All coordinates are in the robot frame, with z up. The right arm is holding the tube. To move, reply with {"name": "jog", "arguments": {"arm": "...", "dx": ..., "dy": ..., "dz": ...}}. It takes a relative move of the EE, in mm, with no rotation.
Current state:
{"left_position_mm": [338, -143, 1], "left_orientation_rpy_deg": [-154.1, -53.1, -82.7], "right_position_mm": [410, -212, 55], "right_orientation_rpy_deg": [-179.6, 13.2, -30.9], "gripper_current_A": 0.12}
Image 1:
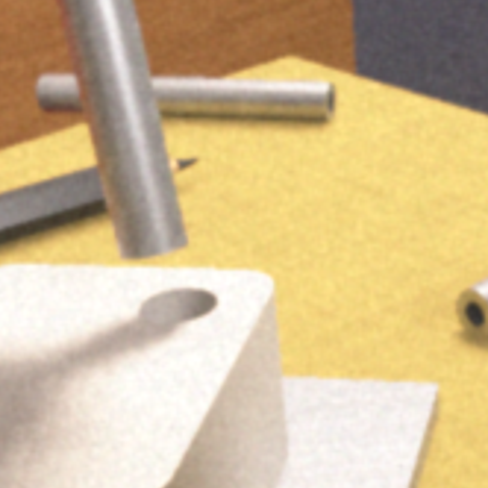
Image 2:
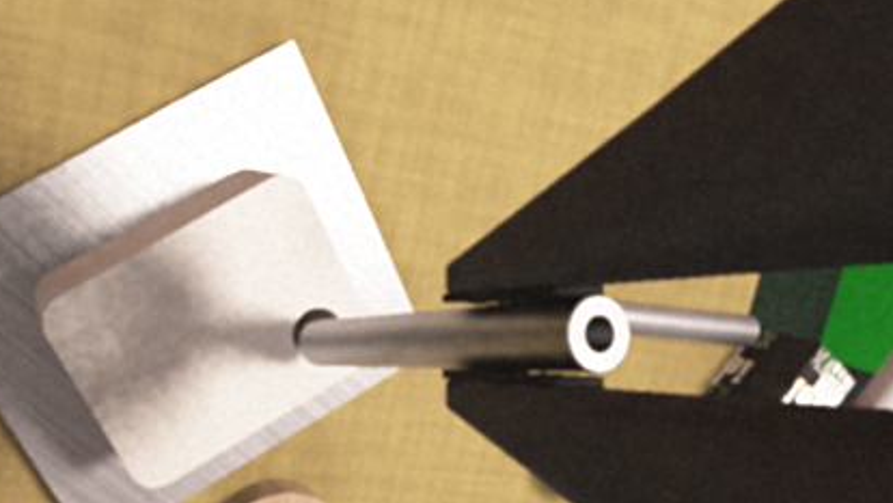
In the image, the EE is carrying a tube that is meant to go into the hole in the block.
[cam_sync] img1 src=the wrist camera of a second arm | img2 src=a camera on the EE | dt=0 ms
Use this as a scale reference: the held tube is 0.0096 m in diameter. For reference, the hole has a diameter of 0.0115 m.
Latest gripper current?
0.12 A
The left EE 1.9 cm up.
{"name": "jog", "arguments": {"arm": "left", "dx": 0, "dy": 0, "dz": 19}}
